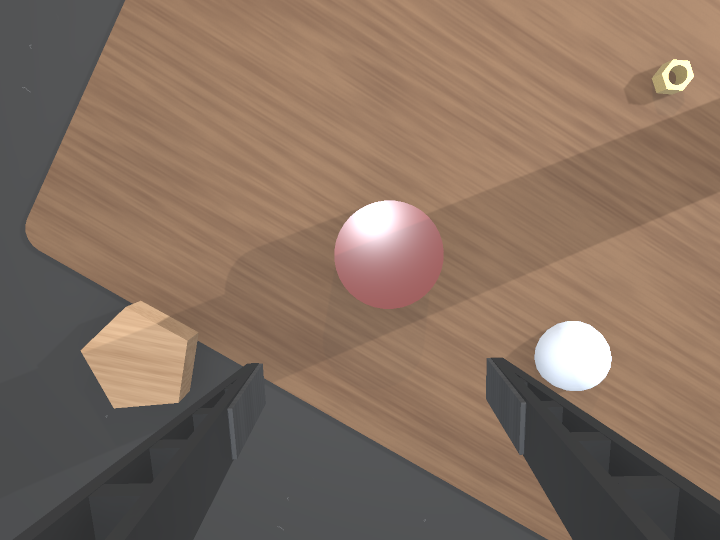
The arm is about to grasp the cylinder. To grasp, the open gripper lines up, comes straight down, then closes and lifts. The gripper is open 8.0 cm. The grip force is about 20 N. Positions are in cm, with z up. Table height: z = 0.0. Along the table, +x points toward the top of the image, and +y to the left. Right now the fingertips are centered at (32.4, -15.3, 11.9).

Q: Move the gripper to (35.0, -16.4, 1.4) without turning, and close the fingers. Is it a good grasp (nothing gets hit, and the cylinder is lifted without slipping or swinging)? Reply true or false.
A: true
